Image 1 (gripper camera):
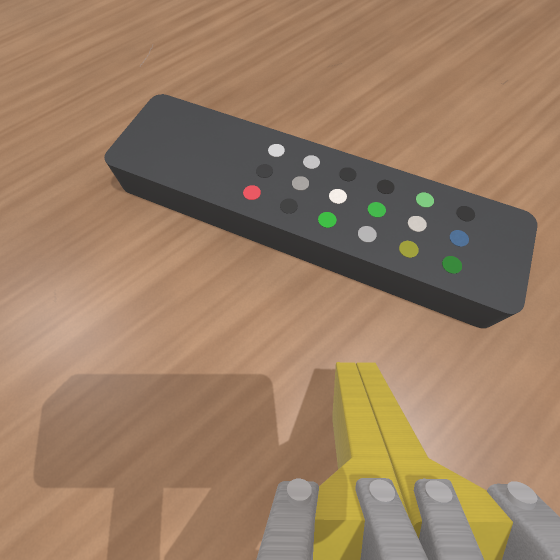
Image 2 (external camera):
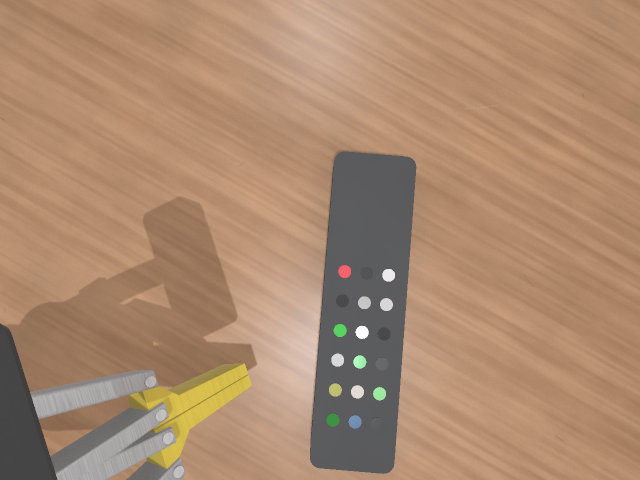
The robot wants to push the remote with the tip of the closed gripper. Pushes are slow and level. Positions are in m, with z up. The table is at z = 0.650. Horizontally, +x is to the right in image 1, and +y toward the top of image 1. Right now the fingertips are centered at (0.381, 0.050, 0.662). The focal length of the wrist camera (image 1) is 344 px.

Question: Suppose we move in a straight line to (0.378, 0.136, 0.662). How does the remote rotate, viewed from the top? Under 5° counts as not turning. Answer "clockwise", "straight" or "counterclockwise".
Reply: counterclockwise

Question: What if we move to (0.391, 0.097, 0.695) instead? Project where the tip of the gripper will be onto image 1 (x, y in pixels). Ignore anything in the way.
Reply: (393, 212)

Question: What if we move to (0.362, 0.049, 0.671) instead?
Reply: (295, 393)

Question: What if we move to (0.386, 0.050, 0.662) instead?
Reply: (368, 391)
